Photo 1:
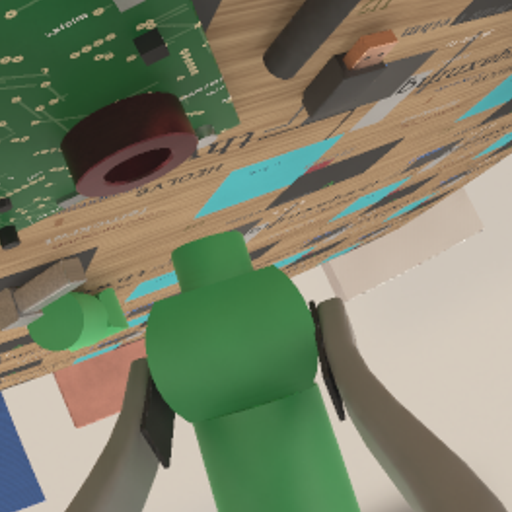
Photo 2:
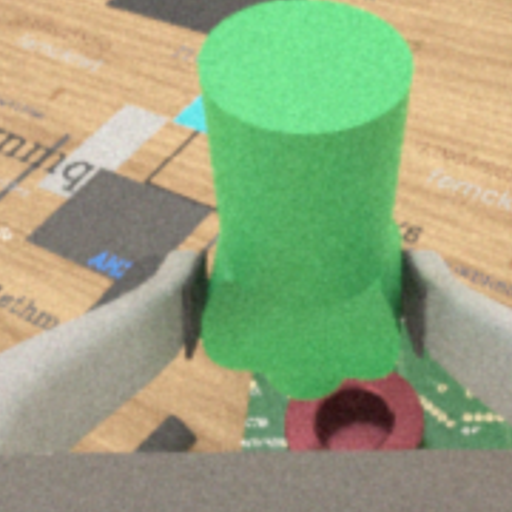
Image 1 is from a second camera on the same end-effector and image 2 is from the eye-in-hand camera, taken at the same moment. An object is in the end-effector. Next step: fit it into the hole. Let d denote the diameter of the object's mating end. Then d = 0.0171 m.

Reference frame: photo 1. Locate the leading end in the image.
(206, 243)
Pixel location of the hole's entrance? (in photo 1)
(138, 167)
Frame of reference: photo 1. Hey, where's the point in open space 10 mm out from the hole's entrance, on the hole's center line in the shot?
(154, 204)
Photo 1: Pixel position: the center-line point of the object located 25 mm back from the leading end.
(238, 348)
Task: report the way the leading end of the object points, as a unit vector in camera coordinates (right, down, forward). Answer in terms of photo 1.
[-0.28, -0.90, 0.34]
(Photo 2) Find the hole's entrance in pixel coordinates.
(353, 418)
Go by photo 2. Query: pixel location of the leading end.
(305, 366)
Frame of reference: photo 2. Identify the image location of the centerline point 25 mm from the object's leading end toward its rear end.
(305, 290)
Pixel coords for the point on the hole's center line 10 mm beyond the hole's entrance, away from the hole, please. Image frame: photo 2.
(349, 393)
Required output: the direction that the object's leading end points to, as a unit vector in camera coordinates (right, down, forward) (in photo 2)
[-0.03, 0.63, 0.78]
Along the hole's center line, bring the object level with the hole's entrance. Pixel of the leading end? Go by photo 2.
(319, 428)
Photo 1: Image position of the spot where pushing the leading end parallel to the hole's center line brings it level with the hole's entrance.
(164, 151)
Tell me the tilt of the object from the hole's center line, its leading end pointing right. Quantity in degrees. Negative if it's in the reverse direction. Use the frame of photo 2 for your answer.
-7
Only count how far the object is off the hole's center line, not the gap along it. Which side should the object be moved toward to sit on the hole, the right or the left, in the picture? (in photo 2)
right
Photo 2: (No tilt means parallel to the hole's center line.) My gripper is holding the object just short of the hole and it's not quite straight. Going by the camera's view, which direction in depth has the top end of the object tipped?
Toward the camera
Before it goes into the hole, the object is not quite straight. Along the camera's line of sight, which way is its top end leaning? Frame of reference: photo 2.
Toward the camera
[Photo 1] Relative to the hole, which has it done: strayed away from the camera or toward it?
toward
